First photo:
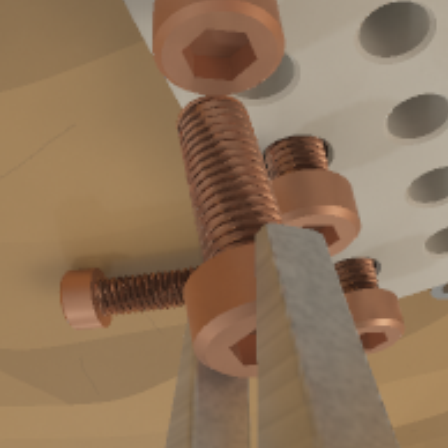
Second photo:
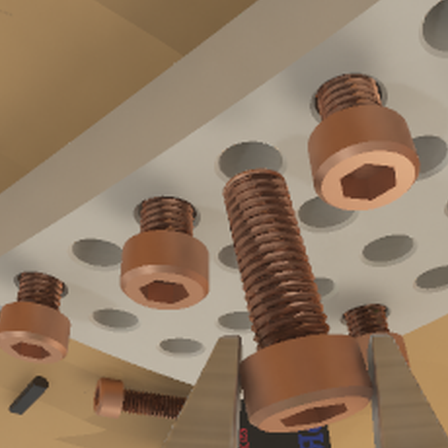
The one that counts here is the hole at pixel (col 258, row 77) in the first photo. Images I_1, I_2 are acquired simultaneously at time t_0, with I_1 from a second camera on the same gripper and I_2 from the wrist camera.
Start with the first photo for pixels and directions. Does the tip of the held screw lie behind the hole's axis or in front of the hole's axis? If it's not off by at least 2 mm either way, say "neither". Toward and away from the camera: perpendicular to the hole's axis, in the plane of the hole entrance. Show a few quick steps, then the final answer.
The first photo: tip at (212, 119), hole at (258, 77)
The second photo: tip at (254, 186), hole at (250, 166)
Let g be the gap along the axis, d the offset away from the first photo's camera, and s the offset to the right in the first photo
s ≈ -8.7 mm
In the first photo it looks 5.8 mm out along the axis: 0.7 g + 0.71 d + 0.03 s = 5.8
In the second photo it looks 0.4 mm across the axis (right is positive): -0.89 d + 0.45 s = 0.4
Solving: g = 13.6 mm, d = -4.8 mm
Answer: In front
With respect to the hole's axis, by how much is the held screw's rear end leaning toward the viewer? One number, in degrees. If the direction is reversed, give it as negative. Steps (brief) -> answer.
If it were straight, the held screw would be seen about 47° from end-on
It's seen about 42° from end-on
Its rear end leans 47 - 42 = 5° toward the viewer, so its tip points away from the viewer
Answer: 5
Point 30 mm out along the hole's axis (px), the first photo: (279, 209)
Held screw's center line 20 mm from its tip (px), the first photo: (235, 207)
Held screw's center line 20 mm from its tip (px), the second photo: (277, 280)
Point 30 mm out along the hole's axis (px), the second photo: (260, 290)
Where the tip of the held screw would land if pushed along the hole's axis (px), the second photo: (250, 133)
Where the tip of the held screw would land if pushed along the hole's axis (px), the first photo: (207, 64)
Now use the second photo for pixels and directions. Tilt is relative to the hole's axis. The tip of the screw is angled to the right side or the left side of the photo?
It is angled to the left side.
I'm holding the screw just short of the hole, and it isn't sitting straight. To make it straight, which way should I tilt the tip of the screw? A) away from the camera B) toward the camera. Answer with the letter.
A
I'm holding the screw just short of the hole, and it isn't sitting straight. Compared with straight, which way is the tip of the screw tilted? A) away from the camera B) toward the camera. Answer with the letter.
B
